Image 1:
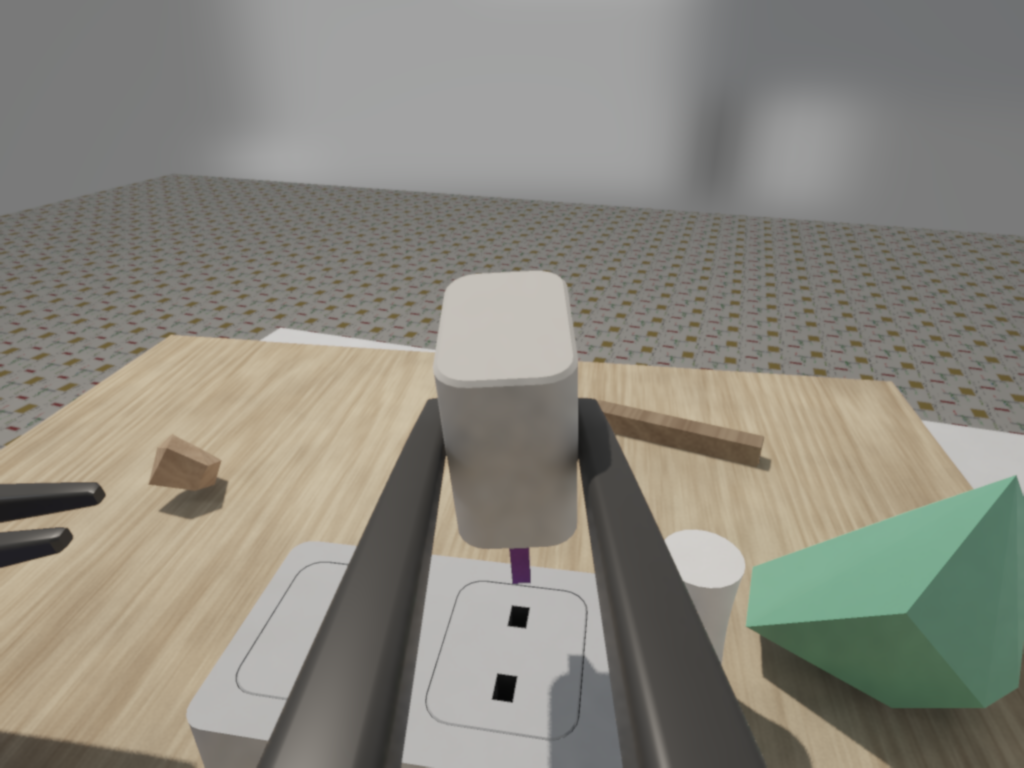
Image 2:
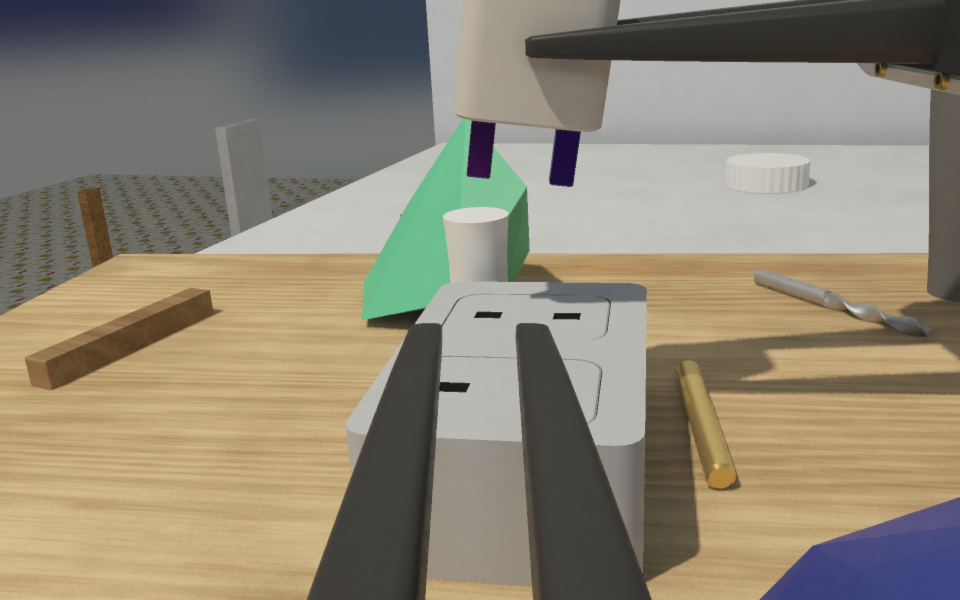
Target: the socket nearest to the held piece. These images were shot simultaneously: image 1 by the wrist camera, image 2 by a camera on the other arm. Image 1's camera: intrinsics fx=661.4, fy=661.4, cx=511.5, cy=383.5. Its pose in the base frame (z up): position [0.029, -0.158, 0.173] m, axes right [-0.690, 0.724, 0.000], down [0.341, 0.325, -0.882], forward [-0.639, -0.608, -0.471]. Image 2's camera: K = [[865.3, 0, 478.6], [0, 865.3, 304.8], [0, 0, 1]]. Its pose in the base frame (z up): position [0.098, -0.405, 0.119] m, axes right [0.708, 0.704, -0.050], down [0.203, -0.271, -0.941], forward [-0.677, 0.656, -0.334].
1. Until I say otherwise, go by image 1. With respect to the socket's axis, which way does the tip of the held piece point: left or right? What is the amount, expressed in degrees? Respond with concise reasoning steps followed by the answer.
Tip at (520, 532)
50 mm back along its center line: (507, 350)
If it were straight, that would be at (522, 330)
The difference has a component of 14.7 px left
At about 5.34 px/mm, that's 14.7 / 5.34 = 2.8 mm
Its tail end leans asin(2.8 / 50) = 3° that way, so its tip points right
So: 3° right
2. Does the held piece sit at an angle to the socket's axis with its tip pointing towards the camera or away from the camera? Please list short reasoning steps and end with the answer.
If it were straight, the held piece would be seen about 49° from end-on
It's seen about 41° from end-on
Its tail end leans 49 - 41 = 8° towards the camera, so its tip points away from the camera
So: away
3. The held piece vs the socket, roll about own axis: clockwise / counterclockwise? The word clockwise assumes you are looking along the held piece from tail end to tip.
counterclockwise
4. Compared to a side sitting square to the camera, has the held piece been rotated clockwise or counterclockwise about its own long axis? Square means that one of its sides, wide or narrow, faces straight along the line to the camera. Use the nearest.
clockwise
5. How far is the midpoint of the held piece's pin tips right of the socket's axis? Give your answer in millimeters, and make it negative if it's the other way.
1.9
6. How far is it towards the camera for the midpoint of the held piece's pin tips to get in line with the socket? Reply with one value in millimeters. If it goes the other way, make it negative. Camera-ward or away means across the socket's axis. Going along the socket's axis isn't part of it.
0.8
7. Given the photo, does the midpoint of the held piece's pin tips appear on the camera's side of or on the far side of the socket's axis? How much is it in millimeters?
0.8 mm to the far side
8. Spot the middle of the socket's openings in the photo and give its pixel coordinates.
(512, 650)
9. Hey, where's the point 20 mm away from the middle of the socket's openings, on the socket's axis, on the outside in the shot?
(512, 592)
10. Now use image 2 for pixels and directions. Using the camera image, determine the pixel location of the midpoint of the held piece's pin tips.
(519, 180)
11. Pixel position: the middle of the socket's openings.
(527, 315)
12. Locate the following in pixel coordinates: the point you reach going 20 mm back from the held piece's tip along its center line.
(528, 104)
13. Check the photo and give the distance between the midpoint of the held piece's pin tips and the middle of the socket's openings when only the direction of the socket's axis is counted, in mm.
37.6
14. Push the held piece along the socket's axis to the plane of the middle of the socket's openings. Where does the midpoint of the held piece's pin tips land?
(524, 313)
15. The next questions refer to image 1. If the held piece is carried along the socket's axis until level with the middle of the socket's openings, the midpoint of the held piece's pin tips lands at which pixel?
(519, 647)
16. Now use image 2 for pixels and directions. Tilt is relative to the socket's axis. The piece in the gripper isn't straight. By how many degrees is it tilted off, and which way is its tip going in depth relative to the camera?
3°, tip away from the camera
